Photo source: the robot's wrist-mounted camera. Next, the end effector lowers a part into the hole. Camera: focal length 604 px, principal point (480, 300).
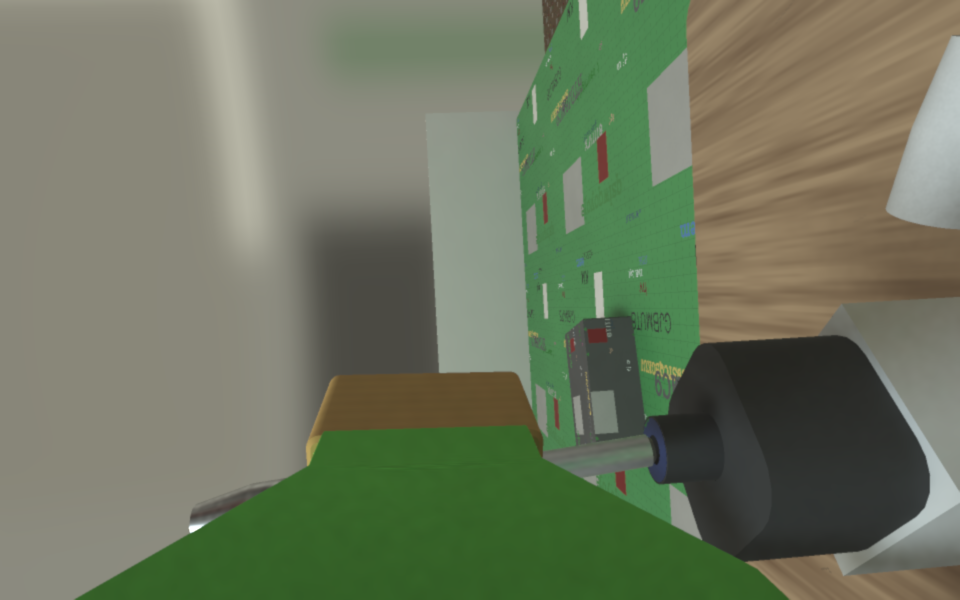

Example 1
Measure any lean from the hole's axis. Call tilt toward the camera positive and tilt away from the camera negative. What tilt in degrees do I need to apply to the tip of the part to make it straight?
-3°
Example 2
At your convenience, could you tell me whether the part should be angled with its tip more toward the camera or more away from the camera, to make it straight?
Away
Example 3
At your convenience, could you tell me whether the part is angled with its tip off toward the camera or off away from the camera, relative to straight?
Toward
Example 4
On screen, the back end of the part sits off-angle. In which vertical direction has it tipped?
Down
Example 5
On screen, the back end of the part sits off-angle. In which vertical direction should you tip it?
Up
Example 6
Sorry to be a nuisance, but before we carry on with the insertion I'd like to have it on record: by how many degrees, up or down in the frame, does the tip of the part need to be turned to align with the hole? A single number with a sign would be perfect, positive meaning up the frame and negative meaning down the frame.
-5°
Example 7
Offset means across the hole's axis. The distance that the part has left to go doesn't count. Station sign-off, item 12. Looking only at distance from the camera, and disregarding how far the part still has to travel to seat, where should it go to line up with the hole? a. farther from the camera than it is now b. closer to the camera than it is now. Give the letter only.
a
